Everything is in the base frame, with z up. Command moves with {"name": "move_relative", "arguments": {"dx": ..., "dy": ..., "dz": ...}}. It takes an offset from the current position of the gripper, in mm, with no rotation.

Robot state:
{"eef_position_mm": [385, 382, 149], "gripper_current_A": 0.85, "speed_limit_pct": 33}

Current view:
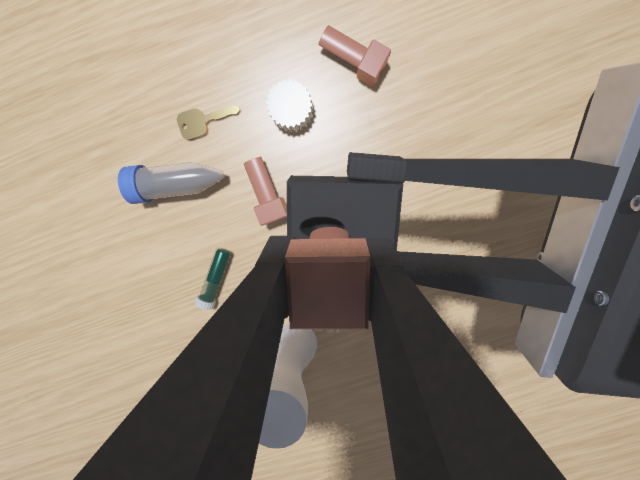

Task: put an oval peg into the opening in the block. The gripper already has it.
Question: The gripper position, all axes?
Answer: [385, 382, 149]
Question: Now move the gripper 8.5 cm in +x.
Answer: {"name": "move_relative", "arguments": {"dx": 85, "dy": 0, "dz": 0}}
